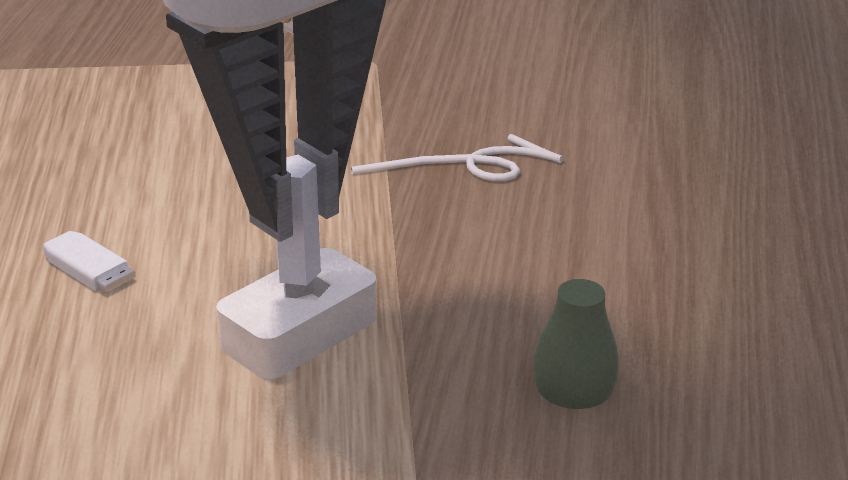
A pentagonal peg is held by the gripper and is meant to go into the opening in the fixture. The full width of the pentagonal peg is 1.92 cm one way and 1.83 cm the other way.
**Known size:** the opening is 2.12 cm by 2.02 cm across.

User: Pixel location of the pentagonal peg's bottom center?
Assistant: (297, 273)
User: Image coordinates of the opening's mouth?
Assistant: (305, 286)
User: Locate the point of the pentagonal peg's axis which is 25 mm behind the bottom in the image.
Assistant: (295, 225)
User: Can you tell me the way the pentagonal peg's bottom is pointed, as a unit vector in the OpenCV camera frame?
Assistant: [0.00, 0.83, 0.55]
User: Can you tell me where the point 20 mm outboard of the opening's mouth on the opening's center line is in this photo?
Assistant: (304, 248)
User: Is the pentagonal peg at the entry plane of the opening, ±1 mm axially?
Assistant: no
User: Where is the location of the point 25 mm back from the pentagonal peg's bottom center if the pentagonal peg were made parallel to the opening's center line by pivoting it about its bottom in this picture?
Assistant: (295, 225)
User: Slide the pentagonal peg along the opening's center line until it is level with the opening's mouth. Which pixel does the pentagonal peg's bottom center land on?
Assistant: (298, 290)
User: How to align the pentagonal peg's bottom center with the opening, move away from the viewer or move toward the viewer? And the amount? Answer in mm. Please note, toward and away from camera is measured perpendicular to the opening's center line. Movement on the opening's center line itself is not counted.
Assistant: 2.9 mm away
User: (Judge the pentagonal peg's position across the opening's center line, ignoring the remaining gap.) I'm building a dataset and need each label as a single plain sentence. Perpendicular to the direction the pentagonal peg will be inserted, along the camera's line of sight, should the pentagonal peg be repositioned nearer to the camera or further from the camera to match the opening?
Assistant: It should be repositioned further from the camera.
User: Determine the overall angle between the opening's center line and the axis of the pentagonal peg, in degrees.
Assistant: 0
